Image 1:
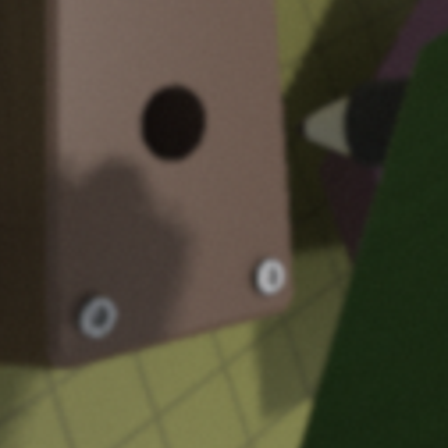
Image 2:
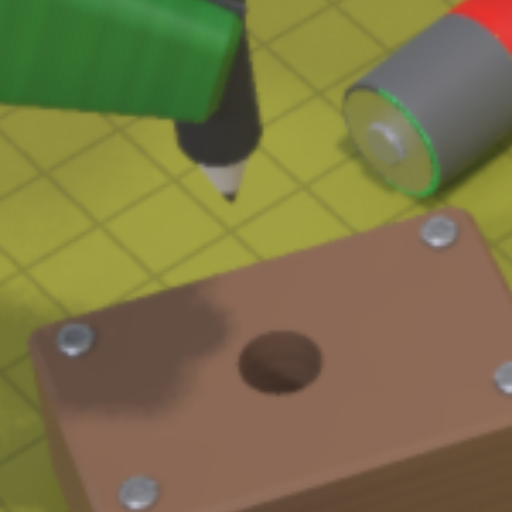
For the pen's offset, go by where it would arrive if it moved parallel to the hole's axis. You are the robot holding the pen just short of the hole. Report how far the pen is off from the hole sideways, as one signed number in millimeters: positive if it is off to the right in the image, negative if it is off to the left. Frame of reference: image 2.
-3.5 mm

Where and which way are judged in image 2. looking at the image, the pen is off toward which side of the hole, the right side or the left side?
the left side

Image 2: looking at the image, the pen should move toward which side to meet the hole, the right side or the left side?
the right side

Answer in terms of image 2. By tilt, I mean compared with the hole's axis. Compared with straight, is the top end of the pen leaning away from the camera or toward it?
Toward
